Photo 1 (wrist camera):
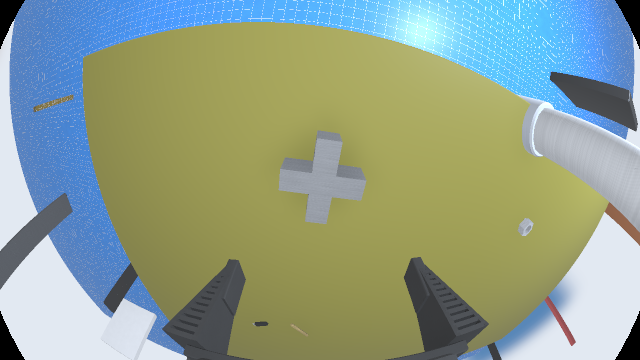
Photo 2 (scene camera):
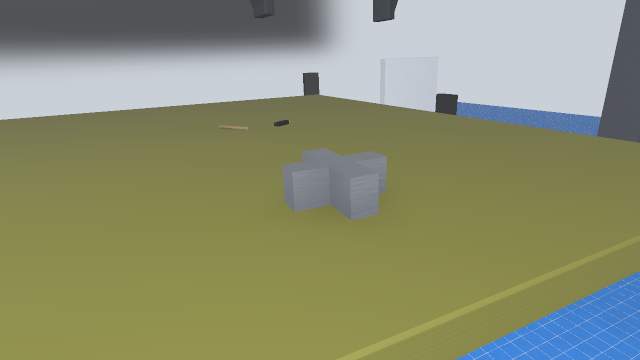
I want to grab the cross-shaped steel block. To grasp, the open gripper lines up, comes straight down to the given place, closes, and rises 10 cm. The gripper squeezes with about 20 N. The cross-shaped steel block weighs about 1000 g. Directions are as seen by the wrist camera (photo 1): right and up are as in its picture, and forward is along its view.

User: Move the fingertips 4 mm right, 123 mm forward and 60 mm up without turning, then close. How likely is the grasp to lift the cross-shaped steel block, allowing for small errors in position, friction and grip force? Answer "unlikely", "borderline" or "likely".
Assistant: borderline

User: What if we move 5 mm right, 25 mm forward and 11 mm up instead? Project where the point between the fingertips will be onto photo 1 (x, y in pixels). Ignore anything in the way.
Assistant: (331, 243)

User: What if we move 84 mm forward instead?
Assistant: (323, 237)

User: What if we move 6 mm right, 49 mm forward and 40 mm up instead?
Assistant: (332, 199)

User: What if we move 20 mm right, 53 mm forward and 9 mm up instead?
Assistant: (348, 236)

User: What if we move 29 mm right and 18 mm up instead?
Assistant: (375, 243)

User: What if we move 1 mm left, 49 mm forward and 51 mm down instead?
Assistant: (322, 301)

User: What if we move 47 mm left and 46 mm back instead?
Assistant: (217, 309)

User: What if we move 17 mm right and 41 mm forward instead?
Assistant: (346, 251)
